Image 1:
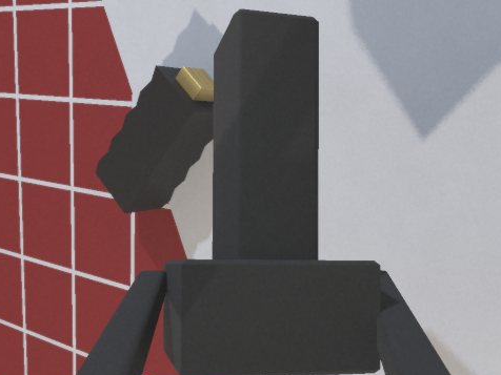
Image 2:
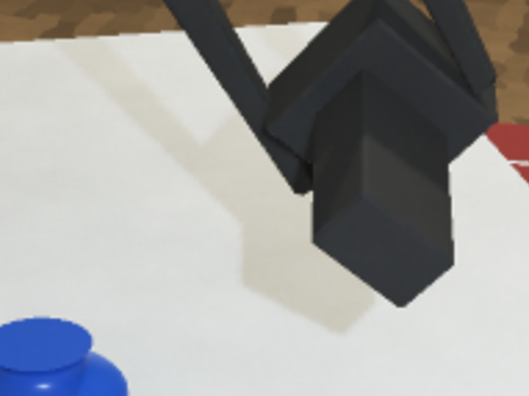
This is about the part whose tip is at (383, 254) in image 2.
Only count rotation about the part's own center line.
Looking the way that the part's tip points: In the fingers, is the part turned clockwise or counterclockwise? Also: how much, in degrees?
14 deg clockwise
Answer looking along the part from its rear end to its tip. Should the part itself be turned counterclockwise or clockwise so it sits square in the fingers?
Counterclockwise
